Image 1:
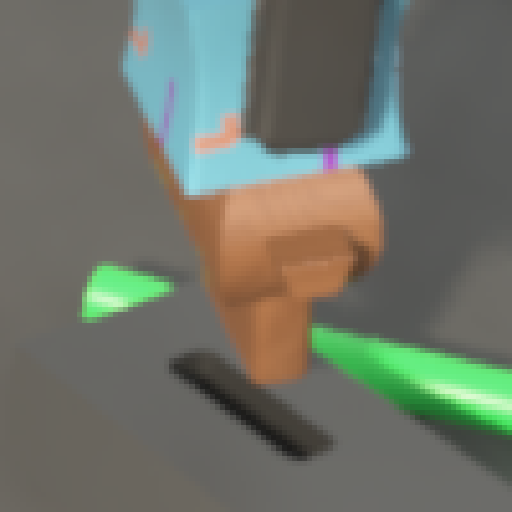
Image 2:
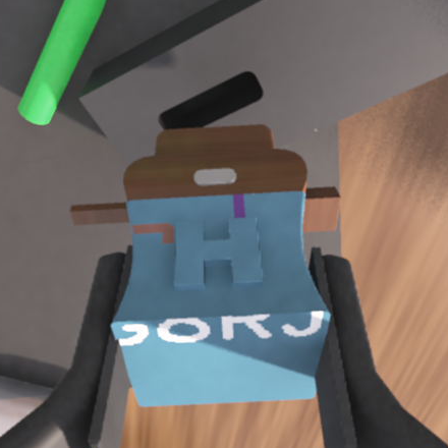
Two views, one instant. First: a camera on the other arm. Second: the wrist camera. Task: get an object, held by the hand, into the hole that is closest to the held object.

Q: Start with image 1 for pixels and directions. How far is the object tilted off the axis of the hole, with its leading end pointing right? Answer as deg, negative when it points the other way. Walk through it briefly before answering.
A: Leading end at (254, 325)
10 mm back along its center line: (256, 241)
If it were straight, that would be at (271, 238)
The difference has a component of 14.0 px left
At about 10.43 px/mm, that's 14.0 / 10.43 = 1.3 mm
Its tail end leans asin(1.3 / 10) = 7° that way, so its leading end points right
Answer: 7

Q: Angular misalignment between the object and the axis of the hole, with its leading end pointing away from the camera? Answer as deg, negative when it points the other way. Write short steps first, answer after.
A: Leading end at (254, 325)
10 mm back along its center line: (256, 241)
If it were straight, that would be at (271, 238)
The difference has a component of 4.6 px toward the camera
At about 5.26 px/mm, that's 4.6 / 5.26 = 0.9 mm
Its tail end leans asin(0.9 / 10) = 5° that way, so its leading end points away from the camera
Answer: 5

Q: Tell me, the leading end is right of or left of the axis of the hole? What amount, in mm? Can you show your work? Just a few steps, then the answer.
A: Leading end at (254, 325), hole at (250, 403)
Gap along the axis ≈ 10.0 mm
Pushed straight in, it lands at (237, 409)
Its miss has a component of 11.0 px left
Scale that way ≈ 9.9 px/mm
Offset = 11.0 / 9.9 = 1.1 mm
Answer: left, 1.1 mm

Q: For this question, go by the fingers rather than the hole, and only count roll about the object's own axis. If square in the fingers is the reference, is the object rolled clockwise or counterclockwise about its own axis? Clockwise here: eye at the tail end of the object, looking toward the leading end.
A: counterclockwise

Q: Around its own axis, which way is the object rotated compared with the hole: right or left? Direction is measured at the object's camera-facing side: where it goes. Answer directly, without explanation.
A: left

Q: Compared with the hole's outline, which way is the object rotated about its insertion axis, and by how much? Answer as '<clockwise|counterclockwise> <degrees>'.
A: clockwise 25

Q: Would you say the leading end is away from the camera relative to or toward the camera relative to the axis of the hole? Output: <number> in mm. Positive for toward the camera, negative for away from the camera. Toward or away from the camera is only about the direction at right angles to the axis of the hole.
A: 1.4

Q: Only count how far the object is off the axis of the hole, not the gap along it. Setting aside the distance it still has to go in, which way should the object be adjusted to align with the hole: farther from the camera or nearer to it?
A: Farther
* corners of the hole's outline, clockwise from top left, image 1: (160, 363), (206, 346), (342, 445), (295, 464)
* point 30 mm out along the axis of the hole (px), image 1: (303, 140)
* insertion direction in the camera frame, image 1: [-0.06, 0.75, 0.66]
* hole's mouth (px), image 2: (209, 106)
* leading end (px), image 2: (214, 139)
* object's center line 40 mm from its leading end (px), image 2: (222, 342)
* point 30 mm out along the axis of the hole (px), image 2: (206, 198)
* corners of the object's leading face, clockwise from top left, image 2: (158, 130), (269, 123), (268, 149), (162, 155)
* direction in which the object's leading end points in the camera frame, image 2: [-0.02, -0.72, 0.70]
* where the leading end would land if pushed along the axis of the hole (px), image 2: (214, 114)
